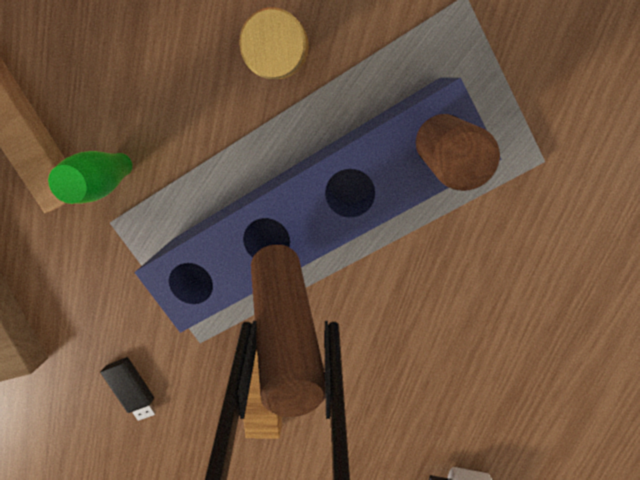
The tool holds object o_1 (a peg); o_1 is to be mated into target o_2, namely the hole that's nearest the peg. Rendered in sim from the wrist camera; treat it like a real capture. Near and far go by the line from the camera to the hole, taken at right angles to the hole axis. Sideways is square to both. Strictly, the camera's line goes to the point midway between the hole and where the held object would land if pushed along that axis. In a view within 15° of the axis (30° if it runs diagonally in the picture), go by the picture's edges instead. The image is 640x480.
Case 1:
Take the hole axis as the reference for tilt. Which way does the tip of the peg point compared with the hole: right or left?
Left
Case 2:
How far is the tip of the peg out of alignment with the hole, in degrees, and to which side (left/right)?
19 degrees, left
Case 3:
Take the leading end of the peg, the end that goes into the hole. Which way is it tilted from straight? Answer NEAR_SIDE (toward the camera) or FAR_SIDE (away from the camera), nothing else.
NEAR_SIDE
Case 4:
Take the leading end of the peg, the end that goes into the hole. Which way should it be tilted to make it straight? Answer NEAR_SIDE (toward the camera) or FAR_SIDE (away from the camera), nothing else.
FAR_SIDE
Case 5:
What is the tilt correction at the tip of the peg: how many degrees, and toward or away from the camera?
7° away from the camera
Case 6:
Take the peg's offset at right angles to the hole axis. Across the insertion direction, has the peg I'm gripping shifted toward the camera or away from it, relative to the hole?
It has shifted away from the camera.
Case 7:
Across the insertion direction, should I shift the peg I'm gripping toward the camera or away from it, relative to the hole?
I should shift it toward the camera.
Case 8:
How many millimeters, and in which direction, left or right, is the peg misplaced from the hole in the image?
8.0 mm, right
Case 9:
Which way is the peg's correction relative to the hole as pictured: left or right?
Left
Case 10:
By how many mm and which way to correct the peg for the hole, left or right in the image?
8.0 mm left
